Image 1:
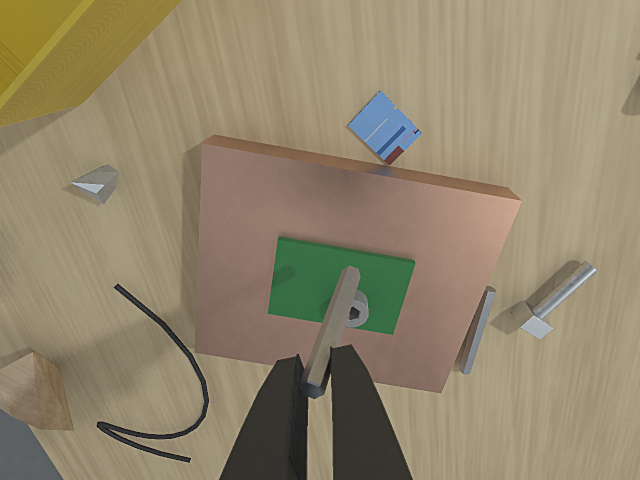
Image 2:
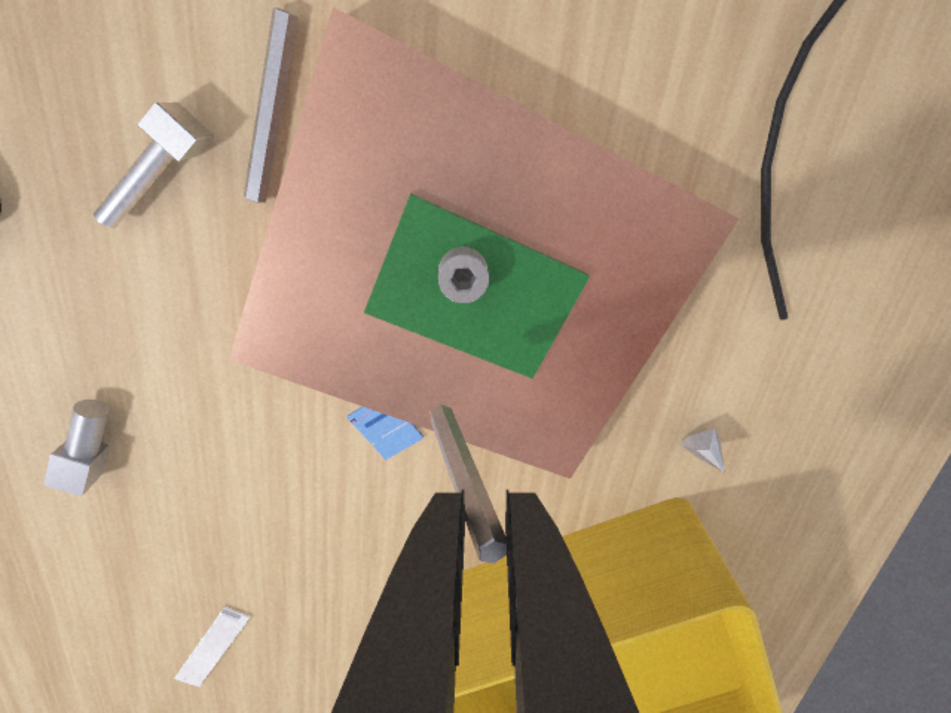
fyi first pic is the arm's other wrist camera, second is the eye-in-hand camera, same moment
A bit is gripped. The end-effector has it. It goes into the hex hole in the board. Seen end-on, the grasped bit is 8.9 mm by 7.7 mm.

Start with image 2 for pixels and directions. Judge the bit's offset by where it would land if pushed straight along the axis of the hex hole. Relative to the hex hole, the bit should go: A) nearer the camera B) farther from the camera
A
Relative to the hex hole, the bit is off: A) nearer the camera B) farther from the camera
B
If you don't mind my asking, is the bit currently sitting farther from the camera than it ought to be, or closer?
farther
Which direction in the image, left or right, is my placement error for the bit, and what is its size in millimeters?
Left, 8.7 mm
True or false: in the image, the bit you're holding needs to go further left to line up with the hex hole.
False
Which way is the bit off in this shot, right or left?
It's off to the left.
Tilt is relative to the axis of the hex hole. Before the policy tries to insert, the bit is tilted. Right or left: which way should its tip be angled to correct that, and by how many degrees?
Right, 12 degrees
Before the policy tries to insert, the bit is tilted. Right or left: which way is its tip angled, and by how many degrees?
Left, 12 degrees
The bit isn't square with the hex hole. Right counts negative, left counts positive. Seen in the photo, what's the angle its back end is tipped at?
-12°
